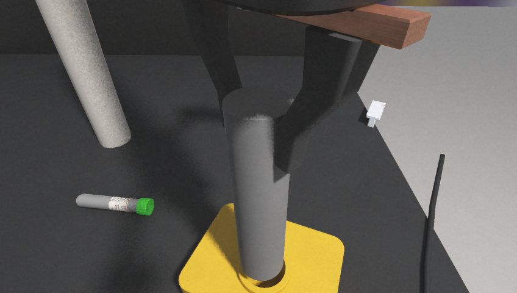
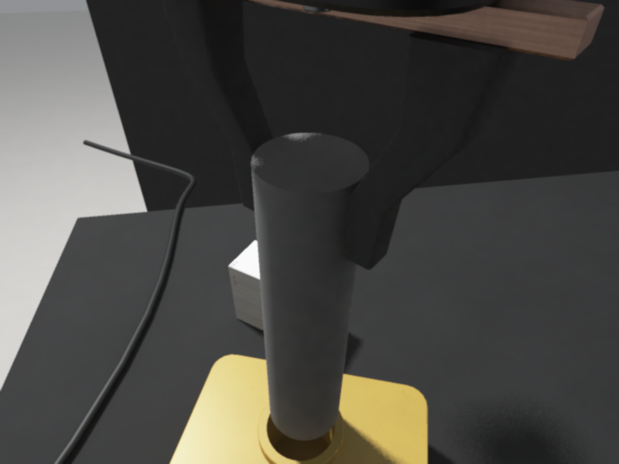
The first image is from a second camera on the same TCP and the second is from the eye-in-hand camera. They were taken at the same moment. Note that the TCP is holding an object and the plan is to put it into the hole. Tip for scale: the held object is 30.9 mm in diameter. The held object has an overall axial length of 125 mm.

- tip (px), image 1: (261, 259)
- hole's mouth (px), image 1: (264, 266)
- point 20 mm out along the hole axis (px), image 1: (264, 251)
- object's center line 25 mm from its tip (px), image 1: (261, 238)
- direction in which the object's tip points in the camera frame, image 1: [0.02, 0.79, 0.61]
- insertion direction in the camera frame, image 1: [0.00, 0.78, 0.62]
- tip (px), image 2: (304, 405)
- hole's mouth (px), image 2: (300, 425)
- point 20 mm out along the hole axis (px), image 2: (300, 402)
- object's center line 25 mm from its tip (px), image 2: (305, 374)
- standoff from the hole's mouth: 13 mm
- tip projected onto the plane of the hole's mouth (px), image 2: (304, 420)
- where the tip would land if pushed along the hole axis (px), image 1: (261, 268)
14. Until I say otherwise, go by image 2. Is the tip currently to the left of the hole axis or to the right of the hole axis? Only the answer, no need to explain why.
right
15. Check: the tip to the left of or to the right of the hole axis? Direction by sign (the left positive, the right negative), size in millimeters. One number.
-2
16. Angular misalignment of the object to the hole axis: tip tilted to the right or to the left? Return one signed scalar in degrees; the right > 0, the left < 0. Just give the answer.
-1.2
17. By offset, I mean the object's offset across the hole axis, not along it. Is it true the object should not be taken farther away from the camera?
Yes
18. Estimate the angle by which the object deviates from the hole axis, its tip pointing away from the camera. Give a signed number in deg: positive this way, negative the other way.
+1.0
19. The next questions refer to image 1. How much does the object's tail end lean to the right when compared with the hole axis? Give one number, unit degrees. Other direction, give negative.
-1.1
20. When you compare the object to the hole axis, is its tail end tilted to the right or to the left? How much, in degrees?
left, 1.1 deg
